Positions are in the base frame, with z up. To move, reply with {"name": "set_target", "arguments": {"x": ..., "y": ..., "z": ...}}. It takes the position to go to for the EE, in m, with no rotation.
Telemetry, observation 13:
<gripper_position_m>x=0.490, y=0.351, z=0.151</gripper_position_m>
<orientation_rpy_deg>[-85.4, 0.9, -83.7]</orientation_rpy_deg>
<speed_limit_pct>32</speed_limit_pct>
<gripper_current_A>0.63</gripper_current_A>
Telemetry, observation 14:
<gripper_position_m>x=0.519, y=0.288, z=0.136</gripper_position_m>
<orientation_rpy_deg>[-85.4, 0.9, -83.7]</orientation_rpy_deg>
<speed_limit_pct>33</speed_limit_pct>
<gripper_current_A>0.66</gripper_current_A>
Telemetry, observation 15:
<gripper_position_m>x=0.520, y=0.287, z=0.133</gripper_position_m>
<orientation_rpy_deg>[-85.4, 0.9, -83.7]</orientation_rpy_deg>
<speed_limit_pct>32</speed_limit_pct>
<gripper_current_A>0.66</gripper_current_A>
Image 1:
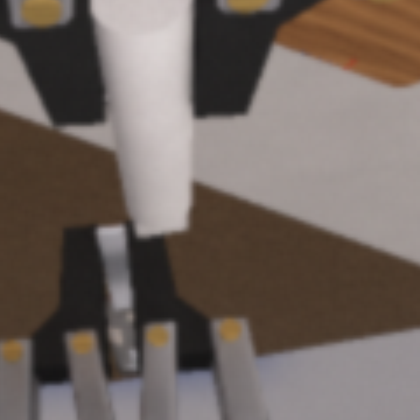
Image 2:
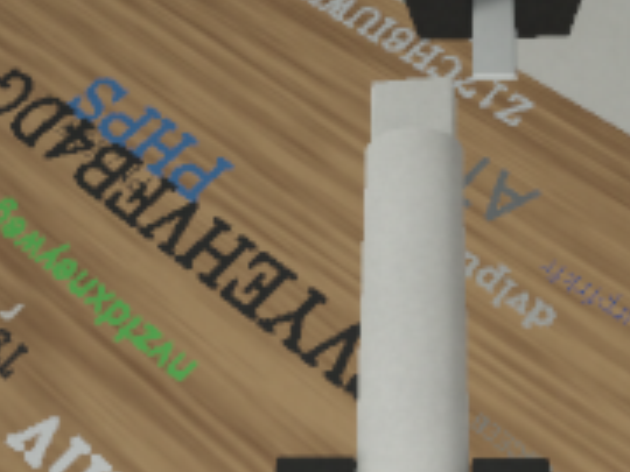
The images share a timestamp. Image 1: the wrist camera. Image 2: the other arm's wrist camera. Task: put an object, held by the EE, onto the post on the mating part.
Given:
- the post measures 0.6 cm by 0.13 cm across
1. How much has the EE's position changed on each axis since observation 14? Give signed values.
x=0.001, y=-0.001, z=-0.003
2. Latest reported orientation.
[-85.4, 0.9, -83.7]
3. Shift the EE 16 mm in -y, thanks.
{"name": "set_target", "arguments": {"x": 0.520, "y": 0.271, "z": 0.133}}
